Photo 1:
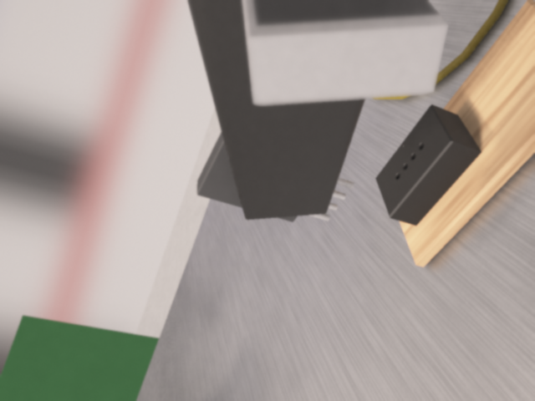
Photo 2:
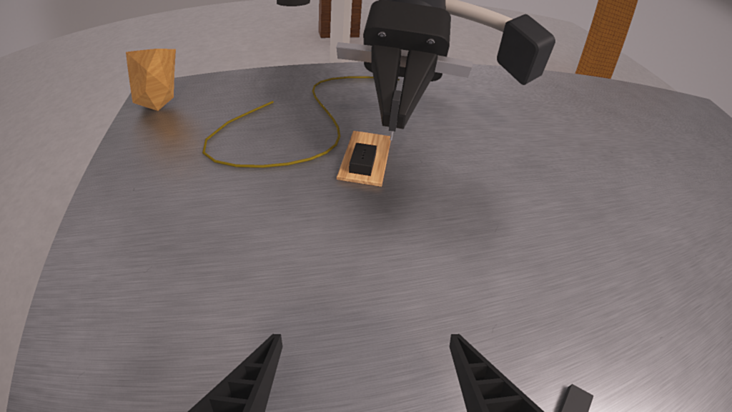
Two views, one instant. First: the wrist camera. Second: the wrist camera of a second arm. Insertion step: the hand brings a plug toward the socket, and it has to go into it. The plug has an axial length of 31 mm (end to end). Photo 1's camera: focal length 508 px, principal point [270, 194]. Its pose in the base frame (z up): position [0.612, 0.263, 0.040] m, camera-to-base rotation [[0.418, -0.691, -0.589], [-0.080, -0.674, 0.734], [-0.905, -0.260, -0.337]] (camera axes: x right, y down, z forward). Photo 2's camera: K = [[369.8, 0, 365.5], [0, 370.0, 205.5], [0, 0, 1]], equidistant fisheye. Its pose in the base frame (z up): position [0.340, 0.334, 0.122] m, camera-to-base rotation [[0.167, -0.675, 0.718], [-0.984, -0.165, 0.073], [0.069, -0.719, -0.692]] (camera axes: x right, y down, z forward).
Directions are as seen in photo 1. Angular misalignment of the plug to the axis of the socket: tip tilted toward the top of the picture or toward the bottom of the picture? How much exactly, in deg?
Down, 1 degree

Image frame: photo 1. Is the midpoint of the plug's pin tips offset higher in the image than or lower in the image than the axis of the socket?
Lower

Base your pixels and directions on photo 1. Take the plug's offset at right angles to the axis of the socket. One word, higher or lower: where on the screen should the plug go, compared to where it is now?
higher

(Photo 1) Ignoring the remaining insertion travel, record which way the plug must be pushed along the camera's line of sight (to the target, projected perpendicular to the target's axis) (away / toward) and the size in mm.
Away, 13.0 mm

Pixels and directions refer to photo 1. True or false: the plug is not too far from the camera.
True
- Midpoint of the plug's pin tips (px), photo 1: [340, 202]
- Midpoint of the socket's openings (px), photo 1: [409, 161]
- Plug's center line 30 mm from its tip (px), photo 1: [212, 162]
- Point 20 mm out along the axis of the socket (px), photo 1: [342, 138]
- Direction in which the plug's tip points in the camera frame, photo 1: [0.90, 0.27, 0.34]
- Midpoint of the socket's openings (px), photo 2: [363, 153]
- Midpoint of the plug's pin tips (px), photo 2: [391, 135]
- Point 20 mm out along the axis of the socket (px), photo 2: [365, 130]
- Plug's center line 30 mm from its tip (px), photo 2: [396, 96]
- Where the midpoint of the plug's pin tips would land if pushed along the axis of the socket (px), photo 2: [388, 161]
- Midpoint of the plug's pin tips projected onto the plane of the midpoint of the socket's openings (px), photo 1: [419, 225]
